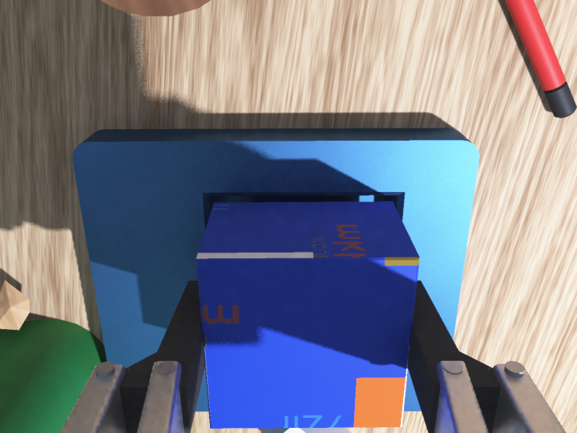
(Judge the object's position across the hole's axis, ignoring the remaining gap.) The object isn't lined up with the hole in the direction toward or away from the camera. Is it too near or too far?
Too near
